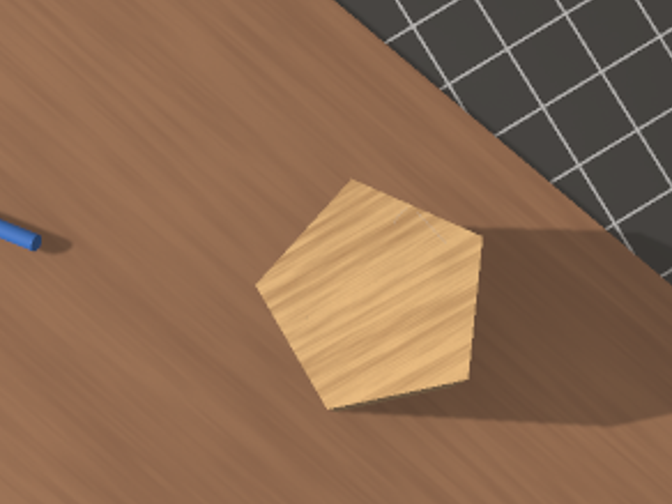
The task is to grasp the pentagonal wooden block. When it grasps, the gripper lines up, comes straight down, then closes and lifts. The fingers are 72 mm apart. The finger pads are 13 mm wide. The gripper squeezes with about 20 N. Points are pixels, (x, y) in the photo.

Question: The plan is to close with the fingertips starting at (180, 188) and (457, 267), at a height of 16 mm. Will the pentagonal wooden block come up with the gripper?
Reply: No
